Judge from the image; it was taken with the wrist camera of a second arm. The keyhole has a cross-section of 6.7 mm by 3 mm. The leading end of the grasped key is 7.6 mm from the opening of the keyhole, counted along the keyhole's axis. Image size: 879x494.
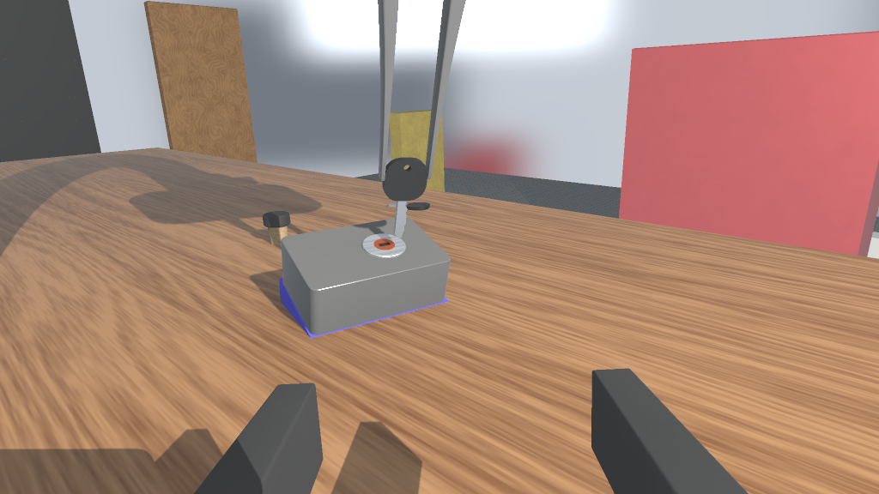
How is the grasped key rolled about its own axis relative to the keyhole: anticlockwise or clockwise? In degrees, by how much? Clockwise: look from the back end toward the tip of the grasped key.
Can't tell exactly from this view: probably between 20 deg clockwise and 22 deg anticlockwise. I'd look again from closer, or from another side.
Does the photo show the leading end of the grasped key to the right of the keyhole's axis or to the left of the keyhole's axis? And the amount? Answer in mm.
7.9 mm right
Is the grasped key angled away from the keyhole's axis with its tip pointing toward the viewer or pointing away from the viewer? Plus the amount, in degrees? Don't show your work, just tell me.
1 deg toward
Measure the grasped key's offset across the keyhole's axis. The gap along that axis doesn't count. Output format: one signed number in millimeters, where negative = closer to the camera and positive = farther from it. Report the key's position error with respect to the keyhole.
-3.2
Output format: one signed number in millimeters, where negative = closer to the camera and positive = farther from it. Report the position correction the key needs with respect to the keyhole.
3.2
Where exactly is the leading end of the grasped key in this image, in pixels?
(399, 237)
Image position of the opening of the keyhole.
(384, 244)
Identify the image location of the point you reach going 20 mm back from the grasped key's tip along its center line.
(402, 205)
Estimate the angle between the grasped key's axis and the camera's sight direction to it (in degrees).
60
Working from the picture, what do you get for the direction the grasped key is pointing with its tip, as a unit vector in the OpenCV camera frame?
[-0.13, 0.85, 0.50]
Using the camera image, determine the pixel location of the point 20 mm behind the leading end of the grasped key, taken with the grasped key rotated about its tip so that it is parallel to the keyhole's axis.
(402, 205)
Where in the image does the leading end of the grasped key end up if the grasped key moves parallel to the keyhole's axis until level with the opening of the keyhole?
(398, 248)
